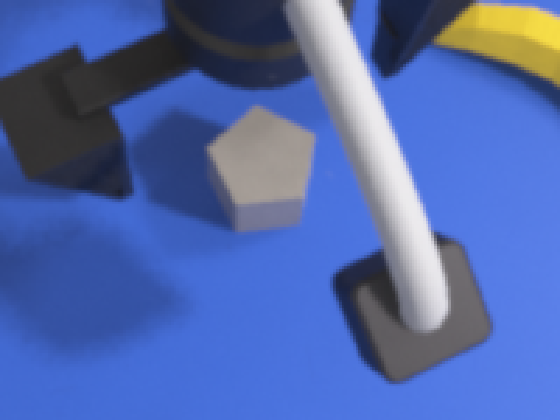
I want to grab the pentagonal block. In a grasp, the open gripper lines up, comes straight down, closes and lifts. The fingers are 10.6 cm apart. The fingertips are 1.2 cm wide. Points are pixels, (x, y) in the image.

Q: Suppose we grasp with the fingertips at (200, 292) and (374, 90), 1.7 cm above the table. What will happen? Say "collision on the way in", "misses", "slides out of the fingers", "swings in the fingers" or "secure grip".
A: secure grip
